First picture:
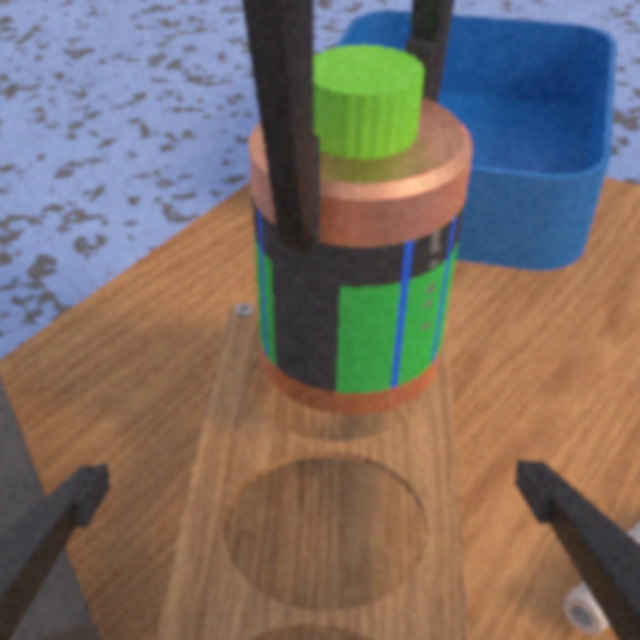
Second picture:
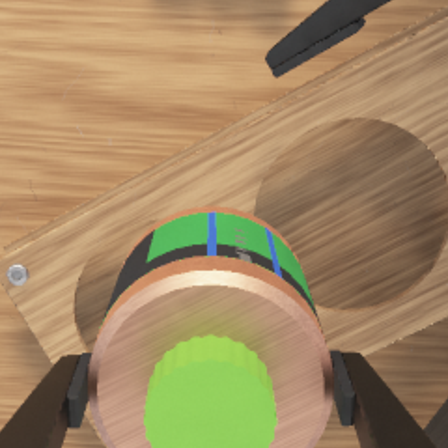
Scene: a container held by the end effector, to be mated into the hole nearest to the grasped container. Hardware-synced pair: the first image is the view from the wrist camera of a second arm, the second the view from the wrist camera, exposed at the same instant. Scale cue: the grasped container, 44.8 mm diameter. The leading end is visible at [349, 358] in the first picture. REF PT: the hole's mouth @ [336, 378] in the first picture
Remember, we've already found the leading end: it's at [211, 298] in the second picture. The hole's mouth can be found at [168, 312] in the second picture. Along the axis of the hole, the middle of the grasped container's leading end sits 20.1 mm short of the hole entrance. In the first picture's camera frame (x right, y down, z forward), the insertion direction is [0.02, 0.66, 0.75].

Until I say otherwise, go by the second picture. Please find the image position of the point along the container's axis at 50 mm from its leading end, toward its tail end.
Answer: [210, 375]
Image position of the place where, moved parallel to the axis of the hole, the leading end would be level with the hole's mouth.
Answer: [211, 274]
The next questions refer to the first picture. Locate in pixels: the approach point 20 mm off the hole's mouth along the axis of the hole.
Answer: [337, 322]
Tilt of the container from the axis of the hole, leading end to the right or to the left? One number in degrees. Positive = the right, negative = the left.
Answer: -1
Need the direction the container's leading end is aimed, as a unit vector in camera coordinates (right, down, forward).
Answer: [0.01, 0.66, 0.75]
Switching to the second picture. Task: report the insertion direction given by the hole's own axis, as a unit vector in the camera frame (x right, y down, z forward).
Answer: [0.02, -0.38, 0.93]
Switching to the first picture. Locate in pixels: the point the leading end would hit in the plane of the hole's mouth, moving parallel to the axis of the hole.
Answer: [347, 415]
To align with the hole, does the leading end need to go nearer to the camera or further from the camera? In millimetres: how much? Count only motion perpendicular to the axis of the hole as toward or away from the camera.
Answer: further, 15.0 mm
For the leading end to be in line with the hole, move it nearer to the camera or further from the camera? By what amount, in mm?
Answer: further, 15.0 mm
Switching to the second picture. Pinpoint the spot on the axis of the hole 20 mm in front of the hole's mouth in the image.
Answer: [164, 338]
